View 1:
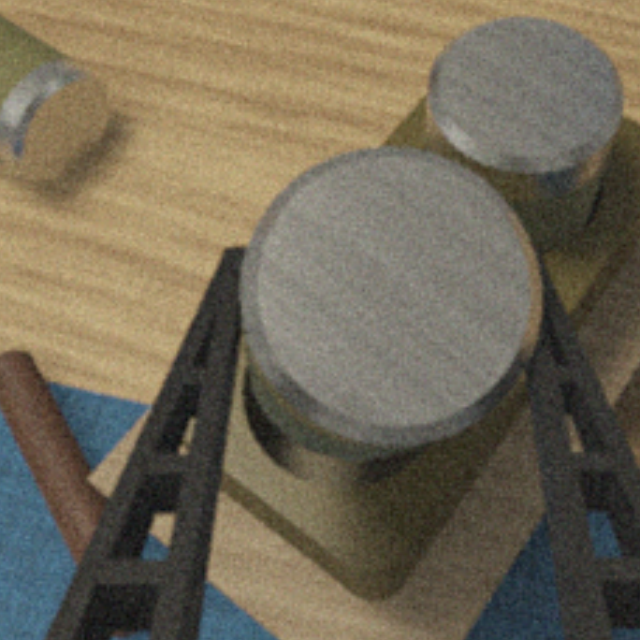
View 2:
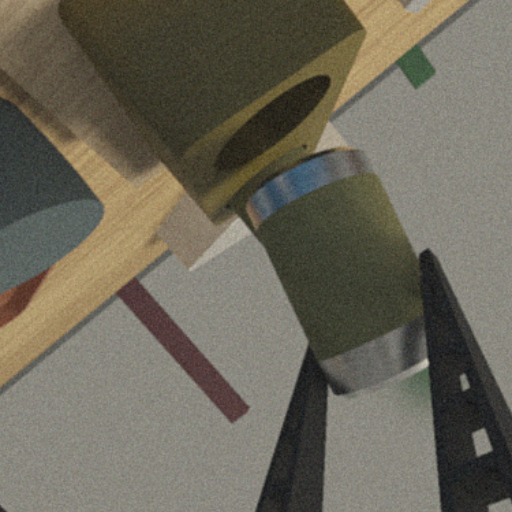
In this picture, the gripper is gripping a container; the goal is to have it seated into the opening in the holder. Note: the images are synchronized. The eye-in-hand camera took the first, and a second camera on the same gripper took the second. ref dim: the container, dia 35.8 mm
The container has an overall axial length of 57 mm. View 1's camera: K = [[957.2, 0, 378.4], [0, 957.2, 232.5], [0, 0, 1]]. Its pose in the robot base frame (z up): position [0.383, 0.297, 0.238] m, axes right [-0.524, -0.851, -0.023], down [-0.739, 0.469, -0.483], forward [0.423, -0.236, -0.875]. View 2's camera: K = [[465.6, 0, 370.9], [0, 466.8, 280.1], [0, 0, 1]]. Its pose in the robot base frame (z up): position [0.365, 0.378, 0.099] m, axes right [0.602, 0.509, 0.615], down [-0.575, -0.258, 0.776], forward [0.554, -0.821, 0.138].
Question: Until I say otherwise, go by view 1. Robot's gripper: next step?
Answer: Swing the container's tail end 6° left and 15° to the far side, pivoting on its leading end. Move the container 1.9 mm left. Then slide it straight in.
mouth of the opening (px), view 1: [345, 384]
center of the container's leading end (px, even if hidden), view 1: [351, 354]
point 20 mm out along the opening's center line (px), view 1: [339, 343]
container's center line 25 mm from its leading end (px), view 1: [366, 331]
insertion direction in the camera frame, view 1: [0.02, 0.48, 0.88]
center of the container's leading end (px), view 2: [305, 177]
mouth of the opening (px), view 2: [273, 126]
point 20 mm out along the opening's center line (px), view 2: [321, 186]
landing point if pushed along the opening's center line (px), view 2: [268, 130]
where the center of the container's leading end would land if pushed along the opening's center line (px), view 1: [355, 385]
